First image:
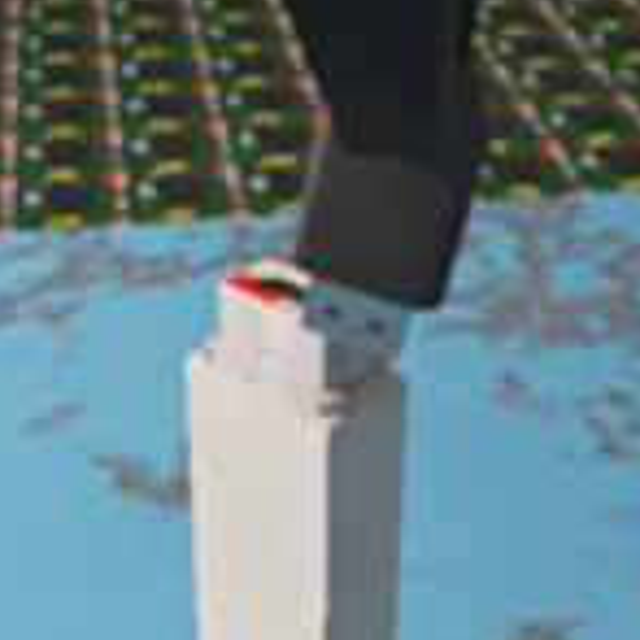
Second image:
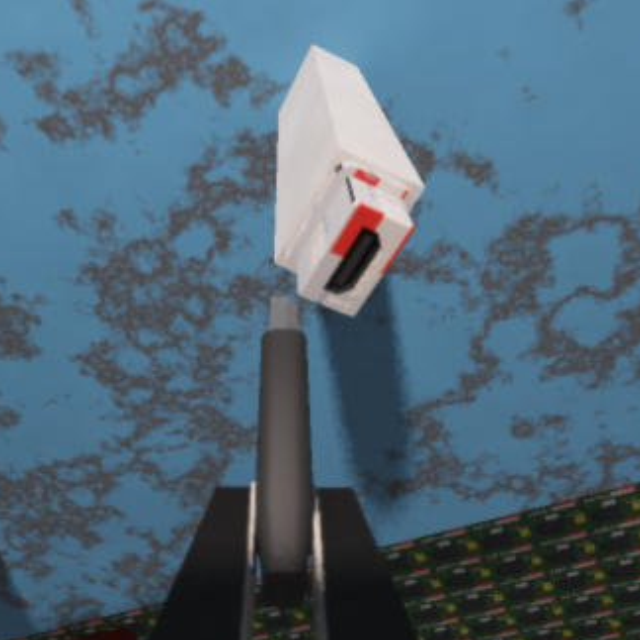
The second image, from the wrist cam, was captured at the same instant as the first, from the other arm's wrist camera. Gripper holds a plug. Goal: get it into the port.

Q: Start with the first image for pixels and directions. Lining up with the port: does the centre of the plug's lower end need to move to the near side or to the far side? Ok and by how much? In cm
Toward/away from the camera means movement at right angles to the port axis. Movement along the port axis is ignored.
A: 1.49 cm to the far side

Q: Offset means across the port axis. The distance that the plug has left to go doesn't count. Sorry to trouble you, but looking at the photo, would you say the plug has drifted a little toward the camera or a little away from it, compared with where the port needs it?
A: toward

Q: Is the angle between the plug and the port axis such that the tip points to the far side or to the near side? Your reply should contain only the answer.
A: far side

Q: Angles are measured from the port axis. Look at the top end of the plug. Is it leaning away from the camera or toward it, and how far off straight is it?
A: Toward the camera, 3 degrees

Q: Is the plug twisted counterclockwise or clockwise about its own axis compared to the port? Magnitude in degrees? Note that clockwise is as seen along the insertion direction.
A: 26 degrees counterclockwise

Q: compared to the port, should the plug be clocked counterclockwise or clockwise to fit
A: clockwise
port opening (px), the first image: [296, 293]
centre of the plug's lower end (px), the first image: [351, 337]
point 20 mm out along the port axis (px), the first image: [296, 163]
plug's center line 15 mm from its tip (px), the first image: [376, 241]
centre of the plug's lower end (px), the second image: [283, 321]
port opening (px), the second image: [354, 263]
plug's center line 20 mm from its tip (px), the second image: [283, 430]
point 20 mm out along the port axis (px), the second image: [372, 347]
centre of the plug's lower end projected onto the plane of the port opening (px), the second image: [283, 315]
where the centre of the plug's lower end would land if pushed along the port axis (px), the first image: [351, 347]
